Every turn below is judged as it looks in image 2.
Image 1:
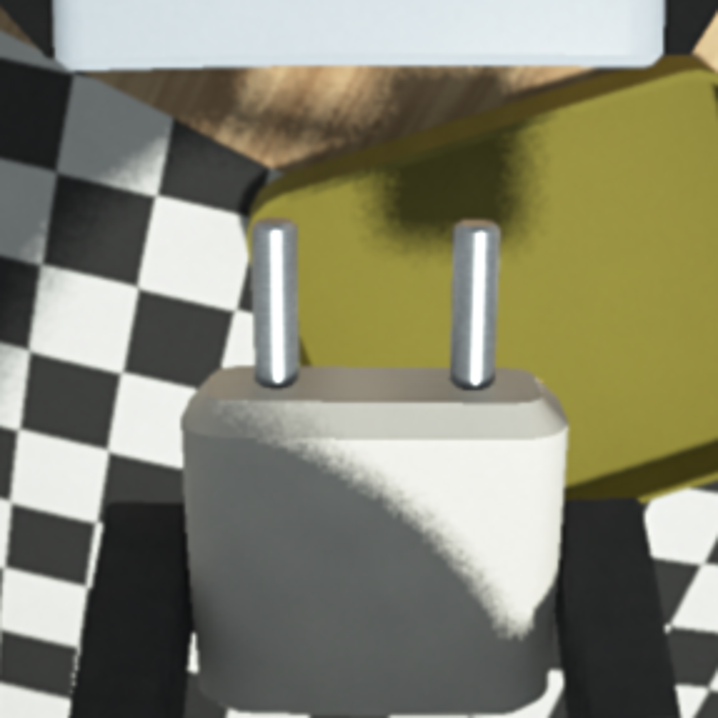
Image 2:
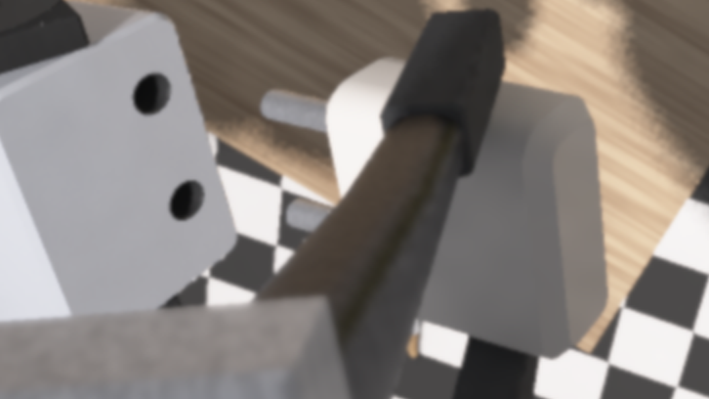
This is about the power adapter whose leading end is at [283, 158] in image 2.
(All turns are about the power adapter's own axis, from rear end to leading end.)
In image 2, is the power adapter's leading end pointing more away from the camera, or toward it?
Away
